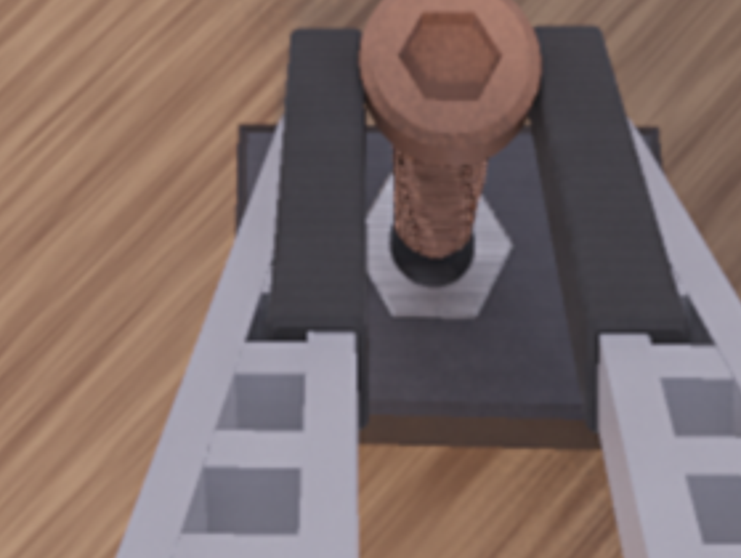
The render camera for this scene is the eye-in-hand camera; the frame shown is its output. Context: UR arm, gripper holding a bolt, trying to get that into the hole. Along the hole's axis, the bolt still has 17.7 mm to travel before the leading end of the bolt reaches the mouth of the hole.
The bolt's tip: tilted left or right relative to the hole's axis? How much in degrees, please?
0°

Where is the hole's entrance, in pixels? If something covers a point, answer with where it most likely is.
[432, 243]

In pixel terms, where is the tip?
[434, 215]

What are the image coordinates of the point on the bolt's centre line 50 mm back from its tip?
[445, 106]

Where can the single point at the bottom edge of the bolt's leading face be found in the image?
[436, 256]

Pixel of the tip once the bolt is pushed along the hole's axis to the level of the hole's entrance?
[431, 244]
